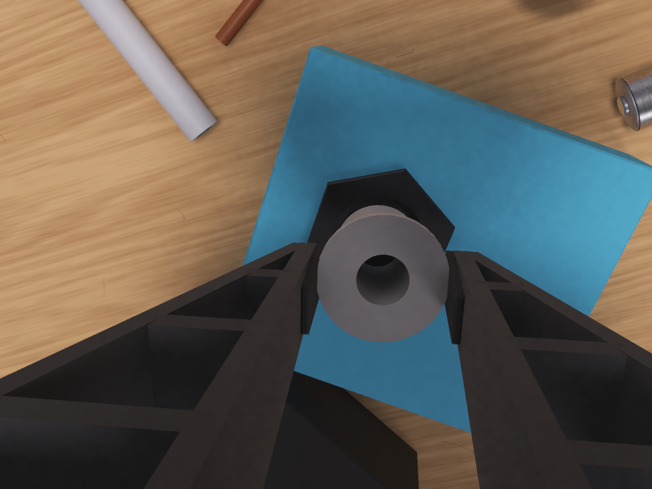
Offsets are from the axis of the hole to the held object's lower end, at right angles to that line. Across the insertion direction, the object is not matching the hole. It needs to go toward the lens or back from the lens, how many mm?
Back from the lens, 2.5 mm.

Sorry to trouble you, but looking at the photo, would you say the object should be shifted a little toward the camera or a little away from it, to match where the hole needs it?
away

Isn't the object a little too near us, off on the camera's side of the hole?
Yes

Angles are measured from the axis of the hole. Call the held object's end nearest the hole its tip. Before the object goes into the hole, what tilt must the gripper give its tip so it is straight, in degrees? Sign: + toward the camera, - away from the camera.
+4°

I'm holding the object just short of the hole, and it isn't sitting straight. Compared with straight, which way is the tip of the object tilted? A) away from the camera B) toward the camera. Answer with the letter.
A

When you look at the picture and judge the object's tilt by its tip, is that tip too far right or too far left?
The tip is too far left.

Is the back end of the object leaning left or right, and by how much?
Right, 4°
